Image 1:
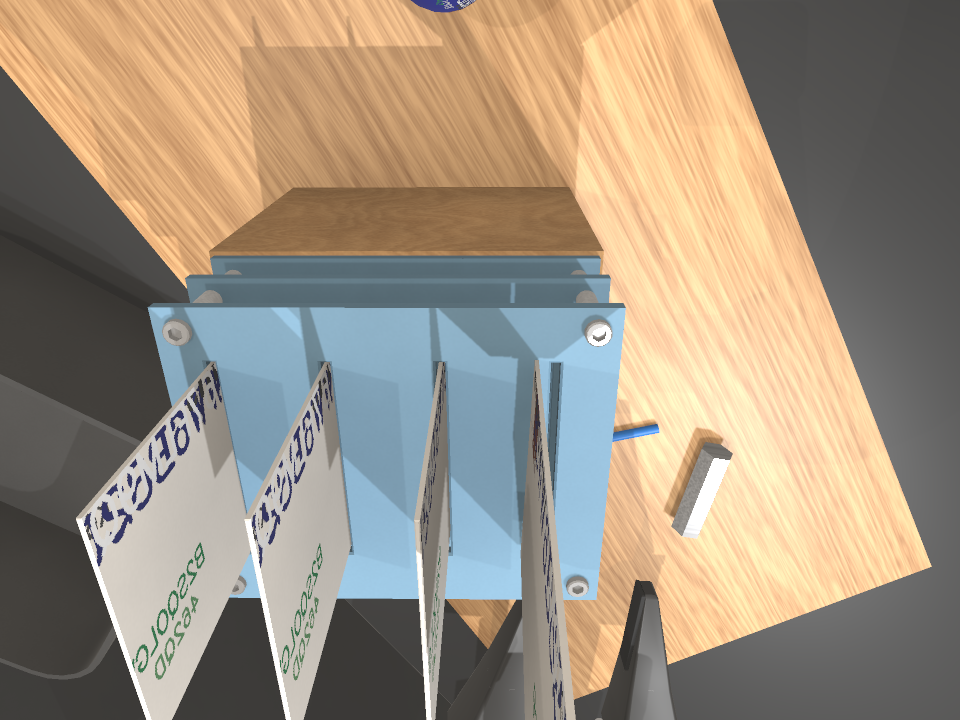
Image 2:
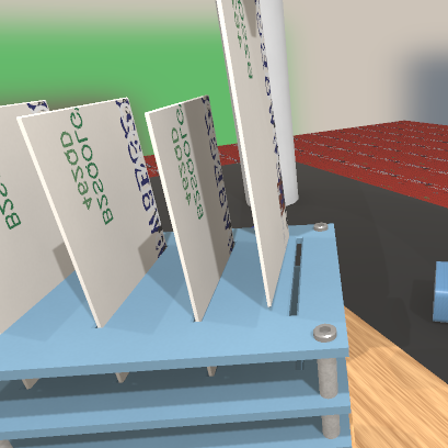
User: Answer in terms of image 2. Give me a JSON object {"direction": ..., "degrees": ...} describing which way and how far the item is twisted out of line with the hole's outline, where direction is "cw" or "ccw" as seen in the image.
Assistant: {"direction": "cw", "degrees": 2}
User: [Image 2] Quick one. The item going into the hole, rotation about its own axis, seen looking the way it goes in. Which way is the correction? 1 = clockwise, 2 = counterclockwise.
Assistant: 2
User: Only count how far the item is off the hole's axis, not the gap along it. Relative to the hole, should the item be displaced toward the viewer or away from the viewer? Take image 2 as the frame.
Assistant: Toward the viewer
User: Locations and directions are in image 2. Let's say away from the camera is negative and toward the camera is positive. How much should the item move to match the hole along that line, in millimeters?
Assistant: +2.2 mm
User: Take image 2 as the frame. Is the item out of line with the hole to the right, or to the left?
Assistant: left
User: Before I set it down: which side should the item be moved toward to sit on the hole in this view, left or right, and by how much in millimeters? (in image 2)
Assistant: Right, 5.1 millimeters
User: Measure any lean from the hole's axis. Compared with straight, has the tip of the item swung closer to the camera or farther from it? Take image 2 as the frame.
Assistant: closer
